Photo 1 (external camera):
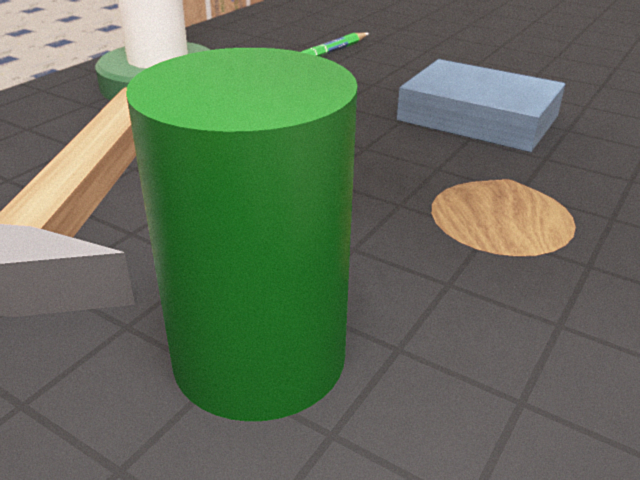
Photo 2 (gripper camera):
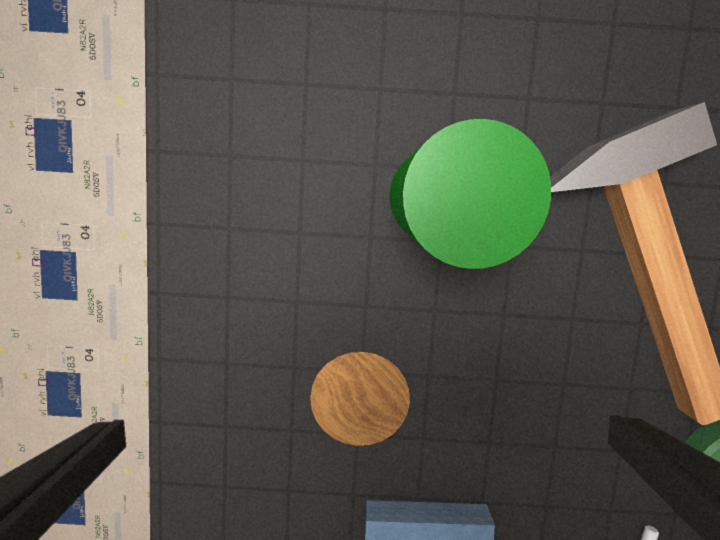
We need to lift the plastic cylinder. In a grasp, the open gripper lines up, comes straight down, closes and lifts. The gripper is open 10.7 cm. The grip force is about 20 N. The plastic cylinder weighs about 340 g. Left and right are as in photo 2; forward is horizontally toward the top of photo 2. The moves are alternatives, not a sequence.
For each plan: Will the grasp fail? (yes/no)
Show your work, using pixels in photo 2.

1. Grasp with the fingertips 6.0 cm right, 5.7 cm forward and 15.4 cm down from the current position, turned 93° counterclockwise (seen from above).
Open fingertips: [473, 80] and [479, 284]
Their height above the table: 7.1 cm
Way in: clear.
The fingers overlap it by 3.8 cm from their tips.
Width at the pads: 6.5 cm
Once gripped, the pads press on it about 10° from head-on.
Weight: about 340 g
Center of mass: [453, 195], 0.9 cm horizontally from the middle of where it's gripped
The pads can hold that.
Answer: no

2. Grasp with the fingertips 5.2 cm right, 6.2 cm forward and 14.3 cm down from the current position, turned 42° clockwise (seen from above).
Open fingertips: [389, 103] and [542, 246]
Their height above the table: 8.2 cm
Way in: clear.
The fingers overlap it by 2.7 cm from their tips.
Width at the pads: 6.5 cm
Once gripped, the pads press on it about 10° from head-on.
Weight: about 340 g
Center of mass: [453, 195], 0.9 cm horizontally from the middle of where it's gripped
The pads can hold that.
Answer: no

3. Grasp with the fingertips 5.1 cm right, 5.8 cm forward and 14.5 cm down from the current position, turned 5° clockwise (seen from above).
Open fingertips: [360, 174] and [568, 191]
Their height above the table: 8.0 cm
Way in: clear.
The fingers overlap it by 2.9 cm from their tips.
Width at the pads: 6.5 cm
Once gripped, the pads press on it about 5° from head-on.
Weight: about 340 g
Center of mass: [453, 195], 0.6 cm horizontally from the middle of where it's gripped
The pads can hold that.
Answer: no
